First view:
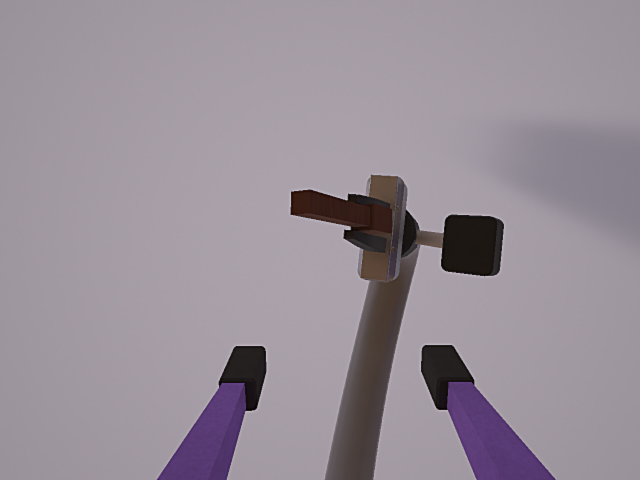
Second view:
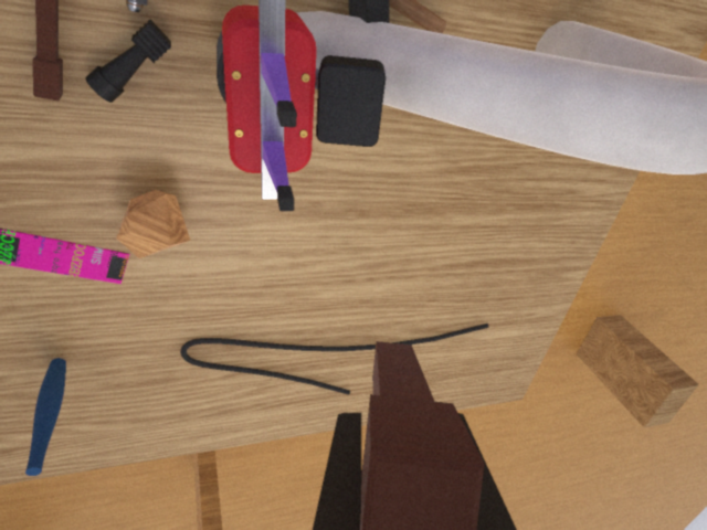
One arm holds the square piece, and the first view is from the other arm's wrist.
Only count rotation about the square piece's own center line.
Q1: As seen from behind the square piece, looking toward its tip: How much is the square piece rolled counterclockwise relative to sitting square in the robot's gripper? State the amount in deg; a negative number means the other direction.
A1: -6
